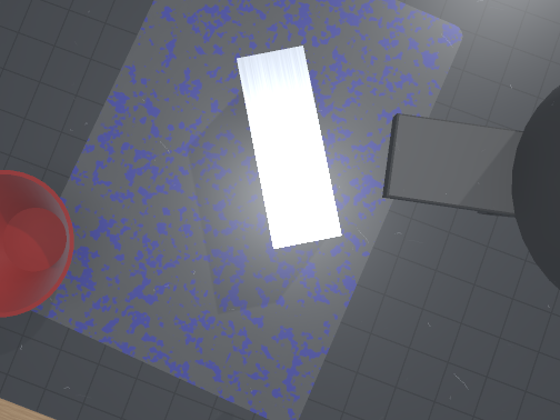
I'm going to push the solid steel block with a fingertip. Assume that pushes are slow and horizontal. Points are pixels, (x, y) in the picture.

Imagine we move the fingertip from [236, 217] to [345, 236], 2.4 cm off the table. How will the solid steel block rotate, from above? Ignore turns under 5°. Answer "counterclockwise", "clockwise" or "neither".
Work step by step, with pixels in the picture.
In the picture, it goes mostly right.
The center of mass is at [288, 152].
The push's line passes below the center of mass.
Pushing right, below the center of mass, turns it counterclockwise.
Answer: counterclockwise
